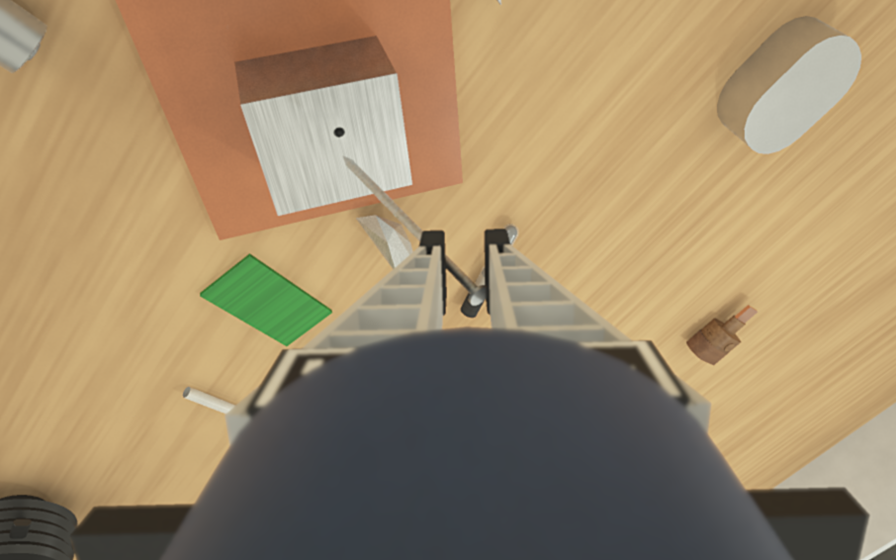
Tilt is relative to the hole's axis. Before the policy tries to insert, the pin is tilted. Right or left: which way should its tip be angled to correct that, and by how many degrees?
Right, 17.8 degrees
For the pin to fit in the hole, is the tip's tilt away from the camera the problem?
No
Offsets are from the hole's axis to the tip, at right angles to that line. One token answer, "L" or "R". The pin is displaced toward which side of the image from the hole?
L
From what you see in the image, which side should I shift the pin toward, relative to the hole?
The right
